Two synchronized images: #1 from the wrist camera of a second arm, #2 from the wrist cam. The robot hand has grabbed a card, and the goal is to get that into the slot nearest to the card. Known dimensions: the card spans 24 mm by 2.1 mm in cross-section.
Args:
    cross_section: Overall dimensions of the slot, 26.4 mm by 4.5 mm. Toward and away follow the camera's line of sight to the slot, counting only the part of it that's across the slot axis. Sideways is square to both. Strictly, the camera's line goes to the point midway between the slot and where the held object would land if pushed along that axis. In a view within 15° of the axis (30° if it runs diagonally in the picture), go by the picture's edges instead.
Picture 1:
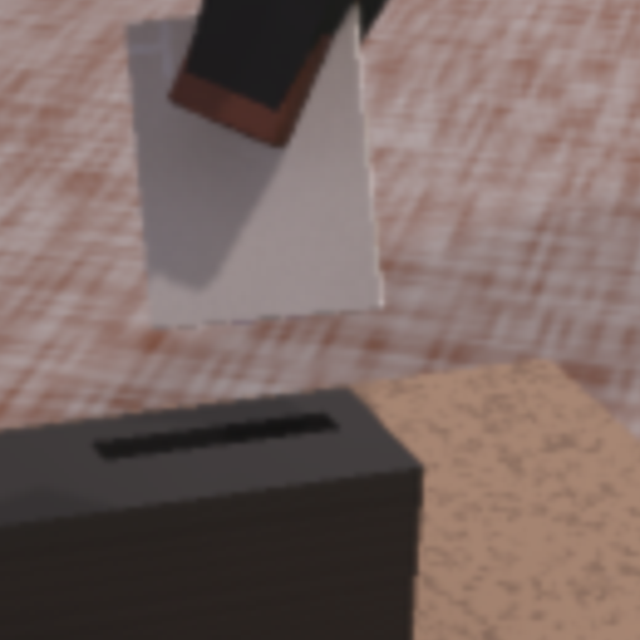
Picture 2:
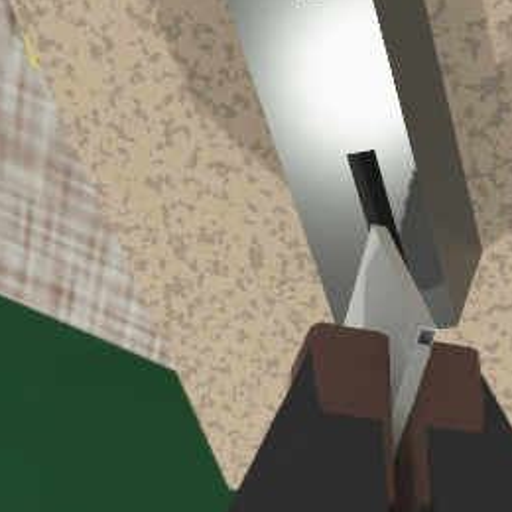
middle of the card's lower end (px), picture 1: [267, 319]
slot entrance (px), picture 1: [216, 435]
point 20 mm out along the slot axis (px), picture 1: [224, 259]
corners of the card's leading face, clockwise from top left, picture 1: [151, 330], [155, 329], [383, 309], [380, 309]
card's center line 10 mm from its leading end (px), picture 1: [258, 223]
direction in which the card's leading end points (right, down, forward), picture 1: [0.09, 1.00, -0.03]
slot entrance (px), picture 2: [383, 232]
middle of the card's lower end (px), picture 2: [357, 301]
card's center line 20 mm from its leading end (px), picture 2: [381, 368]
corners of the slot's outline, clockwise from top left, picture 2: [346, 154], [374, 149], [417, 304], [391, 307]
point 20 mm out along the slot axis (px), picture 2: [348, 296]
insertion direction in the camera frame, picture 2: [0.24, -0.56, 0.79]
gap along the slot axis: 13.5 mm
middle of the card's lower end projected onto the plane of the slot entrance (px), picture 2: [379, 258]
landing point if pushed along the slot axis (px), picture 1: [261, 438]

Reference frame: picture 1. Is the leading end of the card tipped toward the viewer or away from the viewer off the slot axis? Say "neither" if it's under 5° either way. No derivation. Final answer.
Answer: toward

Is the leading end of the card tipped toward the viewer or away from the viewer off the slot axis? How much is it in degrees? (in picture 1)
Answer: 23° toward

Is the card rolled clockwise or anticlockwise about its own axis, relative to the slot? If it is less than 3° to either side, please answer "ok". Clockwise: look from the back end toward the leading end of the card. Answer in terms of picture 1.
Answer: clockwise

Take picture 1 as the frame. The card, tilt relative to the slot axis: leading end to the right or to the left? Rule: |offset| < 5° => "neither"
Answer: right

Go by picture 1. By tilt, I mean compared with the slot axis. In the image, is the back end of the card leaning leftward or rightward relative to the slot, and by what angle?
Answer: Leftward, 8°
